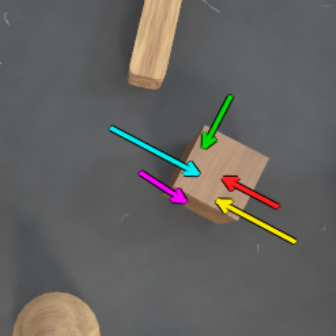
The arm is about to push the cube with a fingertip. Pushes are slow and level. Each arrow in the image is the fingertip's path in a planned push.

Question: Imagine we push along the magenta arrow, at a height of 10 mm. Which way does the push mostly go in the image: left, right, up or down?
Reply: right

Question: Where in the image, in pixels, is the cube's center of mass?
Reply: (211, 177)

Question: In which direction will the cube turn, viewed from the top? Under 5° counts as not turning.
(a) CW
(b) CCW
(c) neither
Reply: b
